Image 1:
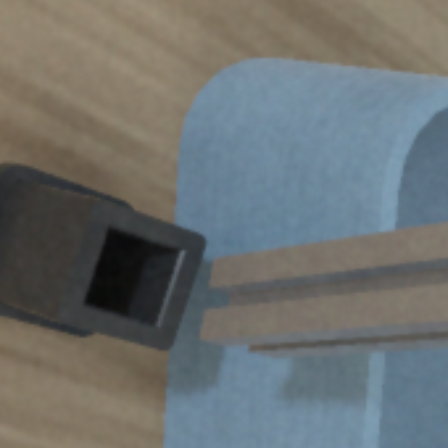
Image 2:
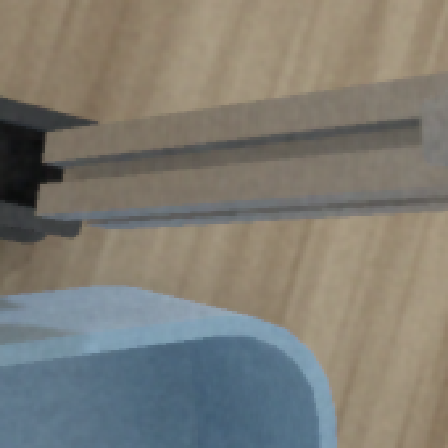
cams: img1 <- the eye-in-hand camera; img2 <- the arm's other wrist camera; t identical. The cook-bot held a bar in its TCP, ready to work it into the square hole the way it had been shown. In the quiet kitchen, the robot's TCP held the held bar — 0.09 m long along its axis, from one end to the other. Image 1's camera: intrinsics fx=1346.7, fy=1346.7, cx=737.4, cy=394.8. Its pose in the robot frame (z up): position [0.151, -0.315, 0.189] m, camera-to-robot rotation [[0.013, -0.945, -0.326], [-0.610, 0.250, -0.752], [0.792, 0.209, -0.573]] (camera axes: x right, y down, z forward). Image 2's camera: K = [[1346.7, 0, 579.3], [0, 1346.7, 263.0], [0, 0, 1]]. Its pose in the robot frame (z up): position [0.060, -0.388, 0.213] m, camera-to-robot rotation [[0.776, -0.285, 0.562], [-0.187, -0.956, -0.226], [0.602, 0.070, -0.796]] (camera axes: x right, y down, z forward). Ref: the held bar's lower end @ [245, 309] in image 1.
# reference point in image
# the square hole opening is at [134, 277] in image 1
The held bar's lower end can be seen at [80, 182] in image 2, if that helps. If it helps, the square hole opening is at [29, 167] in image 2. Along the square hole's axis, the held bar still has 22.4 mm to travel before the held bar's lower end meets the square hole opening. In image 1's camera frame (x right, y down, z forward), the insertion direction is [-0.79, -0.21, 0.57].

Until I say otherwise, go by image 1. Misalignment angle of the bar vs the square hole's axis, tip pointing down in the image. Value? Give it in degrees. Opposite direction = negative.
11.7
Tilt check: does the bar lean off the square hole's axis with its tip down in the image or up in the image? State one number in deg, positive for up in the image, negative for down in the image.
-11.7
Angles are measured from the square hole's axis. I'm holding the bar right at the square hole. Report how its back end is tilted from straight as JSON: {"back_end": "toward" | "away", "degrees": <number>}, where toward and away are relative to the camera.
{"back_end": "toward", "degrees": 6.9}
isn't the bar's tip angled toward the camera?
no
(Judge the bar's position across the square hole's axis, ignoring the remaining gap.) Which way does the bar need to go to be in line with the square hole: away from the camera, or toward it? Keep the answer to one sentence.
It needs to go toward the camera.
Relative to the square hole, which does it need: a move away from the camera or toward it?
toward
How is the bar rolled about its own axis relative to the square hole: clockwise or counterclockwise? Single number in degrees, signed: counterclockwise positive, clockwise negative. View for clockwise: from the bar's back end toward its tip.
1.8
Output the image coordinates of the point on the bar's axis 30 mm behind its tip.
[393, 293]
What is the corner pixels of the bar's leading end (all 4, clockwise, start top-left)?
[214, 258], [288, 279], [275, 358], [199, 340]
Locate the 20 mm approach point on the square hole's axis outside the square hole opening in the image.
[223, 303]
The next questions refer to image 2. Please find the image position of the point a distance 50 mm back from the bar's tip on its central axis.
[351, 154]
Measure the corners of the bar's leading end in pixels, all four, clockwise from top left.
[46, 132], [122, 150], [112, 229], [35, 215]
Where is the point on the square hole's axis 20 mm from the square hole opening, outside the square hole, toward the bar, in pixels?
[75, 169]
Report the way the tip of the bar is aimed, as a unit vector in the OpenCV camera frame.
[-0.76, 0.01, 0.65]
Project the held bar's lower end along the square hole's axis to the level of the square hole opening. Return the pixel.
[28, 178]
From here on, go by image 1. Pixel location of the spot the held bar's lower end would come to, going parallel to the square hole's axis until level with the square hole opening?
[145, 279]
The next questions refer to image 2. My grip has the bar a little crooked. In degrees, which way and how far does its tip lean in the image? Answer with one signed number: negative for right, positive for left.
12.9°
